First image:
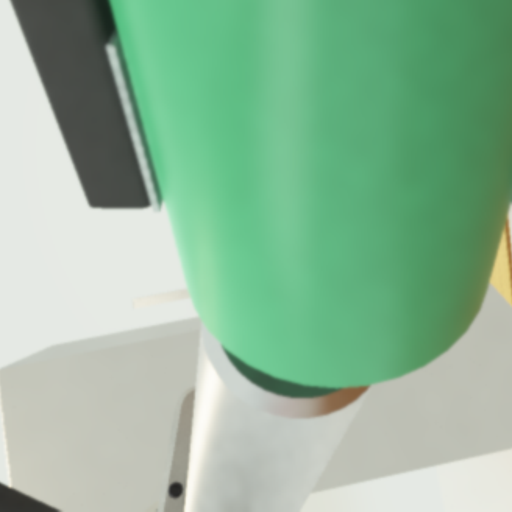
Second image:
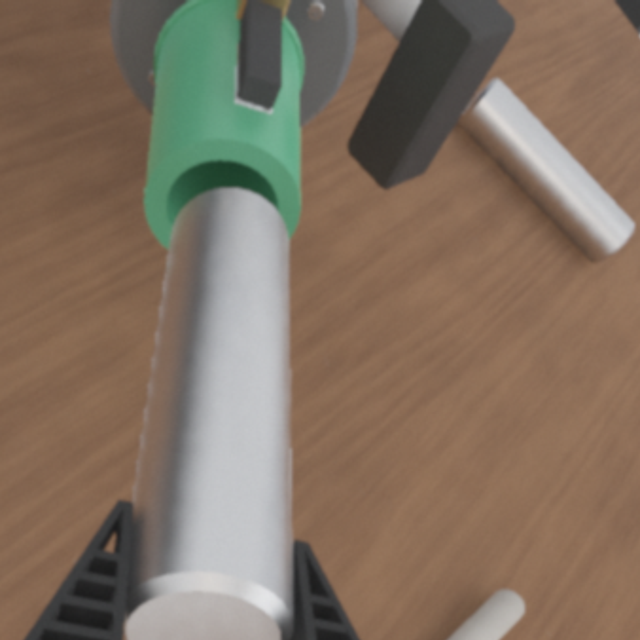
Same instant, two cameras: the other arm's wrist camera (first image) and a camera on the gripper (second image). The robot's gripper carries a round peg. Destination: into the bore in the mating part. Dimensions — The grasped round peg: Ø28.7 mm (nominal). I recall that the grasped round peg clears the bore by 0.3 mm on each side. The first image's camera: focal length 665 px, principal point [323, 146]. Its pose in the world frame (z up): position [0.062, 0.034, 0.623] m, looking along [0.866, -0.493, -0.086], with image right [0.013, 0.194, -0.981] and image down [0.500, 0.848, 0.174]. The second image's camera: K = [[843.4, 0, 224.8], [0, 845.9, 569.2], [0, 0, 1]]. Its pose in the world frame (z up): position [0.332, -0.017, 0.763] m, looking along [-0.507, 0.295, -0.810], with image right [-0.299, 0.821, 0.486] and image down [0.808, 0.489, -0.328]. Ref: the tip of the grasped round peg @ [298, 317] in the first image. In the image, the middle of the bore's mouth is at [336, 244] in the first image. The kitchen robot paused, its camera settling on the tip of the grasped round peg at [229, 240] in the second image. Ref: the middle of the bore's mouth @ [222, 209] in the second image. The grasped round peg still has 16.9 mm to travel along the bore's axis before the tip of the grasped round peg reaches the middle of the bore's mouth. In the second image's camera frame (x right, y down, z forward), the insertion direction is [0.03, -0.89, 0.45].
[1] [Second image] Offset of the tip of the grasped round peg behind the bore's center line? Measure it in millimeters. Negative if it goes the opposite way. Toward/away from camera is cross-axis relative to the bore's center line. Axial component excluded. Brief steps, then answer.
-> The second image: tip at [229, 240], bore at [222, 209]
The first image: tip at [298, 317], bore at [336, 244]
Let g be the gap along the axis, d the offset away from the second image's camera, and s the offset to the right in the second image
s ≈ 2.2 mm
In the second image it looks 6.9 mm out along the axis: 0.65 g + 0.76 d - 0.01 s = 6.9
In the first image it looks -5.8 mm across the axis (right is positive): 0.96 d - 0.28 s = -5.8
Solving: g = 17.0 mm, d = -5.4 mm
=> -5.4
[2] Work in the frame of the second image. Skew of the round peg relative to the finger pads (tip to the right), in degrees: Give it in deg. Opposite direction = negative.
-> 1
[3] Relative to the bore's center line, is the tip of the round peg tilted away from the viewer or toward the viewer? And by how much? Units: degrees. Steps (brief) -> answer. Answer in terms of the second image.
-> If it were straight, the round peg would be seen about 42° from end-on
It's seen about 31° from end-on
Its tail end leans 42 - 31 = 11° toward the viewer, so its tip points away from the viewer
=> 11° away
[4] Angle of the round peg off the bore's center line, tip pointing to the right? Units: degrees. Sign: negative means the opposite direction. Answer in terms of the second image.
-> 1
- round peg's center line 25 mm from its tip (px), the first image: [277, 383]
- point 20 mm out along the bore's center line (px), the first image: [336, 324]
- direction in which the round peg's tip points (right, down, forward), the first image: [0.17, -0.66, -0.73]
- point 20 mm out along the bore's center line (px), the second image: [219, 266]
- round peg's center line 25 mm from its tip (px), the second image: [225, 301]
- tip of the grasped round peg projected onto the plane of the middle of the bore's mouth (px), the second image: [231, 192]
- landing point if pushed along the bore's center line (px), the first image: [293, 248]
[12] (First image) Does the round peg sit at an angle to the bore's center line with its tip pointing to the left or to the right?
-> right
